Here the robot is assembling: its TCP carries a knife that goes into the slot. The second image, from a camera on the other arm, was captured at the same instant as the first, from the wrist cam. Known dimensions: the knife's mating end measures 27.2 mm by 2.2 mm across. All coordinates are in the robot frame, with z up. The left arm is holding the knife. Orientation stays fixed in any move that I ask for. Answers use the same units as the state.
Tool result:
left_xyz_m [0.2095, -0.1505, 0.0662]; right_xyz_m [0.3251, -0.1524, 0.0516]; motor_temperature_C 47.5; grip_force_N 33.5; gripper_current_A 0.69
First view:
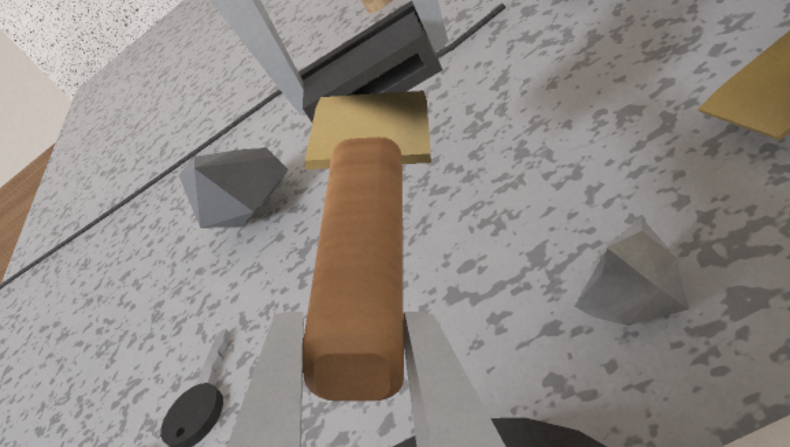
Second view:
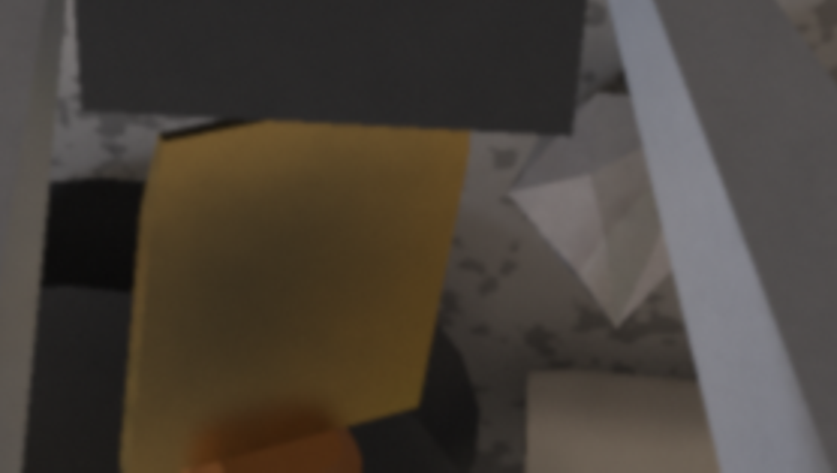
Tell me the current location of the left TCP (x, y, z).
[0.2095, -0.1505, 0.0662]
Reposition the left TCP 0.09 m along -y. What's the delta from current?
[0.0000, -0.0900, 0.0000]
